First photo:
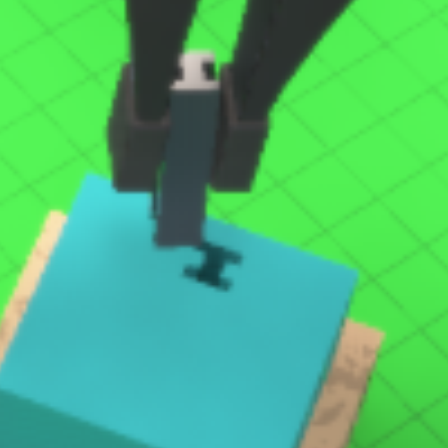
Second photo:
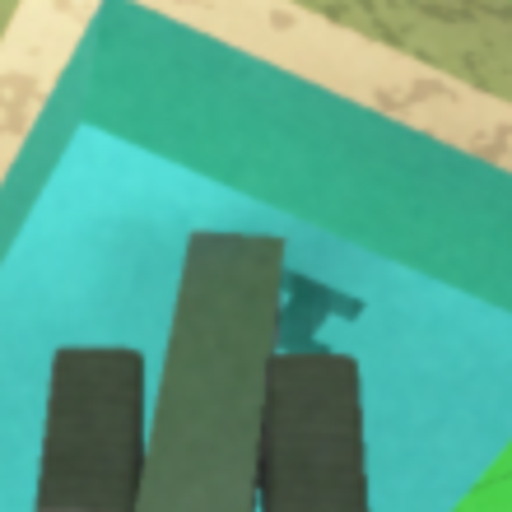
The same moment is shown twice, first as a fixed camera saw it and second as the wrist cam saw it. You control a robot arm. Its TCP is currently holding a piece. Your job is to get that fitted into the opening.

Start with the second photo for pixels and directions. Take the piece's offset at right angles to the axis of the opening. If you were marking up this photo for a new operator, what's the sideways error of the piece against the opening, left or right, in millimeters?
Left, 6.3 mm
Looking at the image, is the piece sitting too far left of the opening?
Yes
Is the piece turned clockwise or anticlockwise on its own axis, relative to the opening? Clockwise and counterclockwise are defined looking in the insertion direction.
anticlockwise
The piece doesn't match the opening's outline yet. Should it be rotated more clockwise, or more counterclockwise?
It should be rotated more clockwise.
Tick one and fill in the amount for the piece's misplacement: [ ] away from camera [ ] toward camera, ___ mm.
Toward camera, 6.8 mm
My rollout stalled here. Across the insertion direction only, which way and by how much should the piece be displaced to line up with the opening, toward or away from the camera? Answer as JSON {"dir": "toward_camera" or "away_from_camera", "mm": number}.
{"dir": "away_from_camera", "mm": 6.8}
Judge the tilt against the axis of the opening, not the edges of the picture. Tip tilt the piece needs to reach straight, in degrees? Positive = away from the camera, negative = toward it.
-2°
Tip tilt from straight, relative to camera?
2° away from the camera.
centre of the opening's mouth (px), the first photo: (212, 265)
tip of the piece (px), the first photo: (175, 228)
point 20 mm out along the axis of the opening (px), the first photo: (227, 200)
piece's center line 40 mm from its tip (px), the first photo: (190, 91)
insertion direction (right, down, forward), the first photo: [-0.07, 0.68, 0.73]
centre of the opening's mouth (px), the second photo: (301, 317)
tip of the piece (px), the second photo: (236, 270)
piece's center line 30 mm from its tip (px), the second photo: (202, 484)
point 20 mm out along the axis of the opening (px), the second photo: (299, 459)
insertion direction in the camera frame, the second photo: [0.13, -0.59, 0.80]
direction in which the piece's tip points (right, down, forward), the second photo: [0.19, -0.56, 0.81]
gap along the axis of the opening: 2.0 mm
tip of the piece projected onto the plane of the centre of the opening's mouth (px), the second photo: (237, 257)
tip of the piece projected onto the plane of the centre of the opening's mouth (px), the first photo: (173, 235)
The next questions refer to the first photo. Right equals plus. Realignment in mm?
8.1 mm
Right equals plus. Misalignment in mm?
-8.1 mm
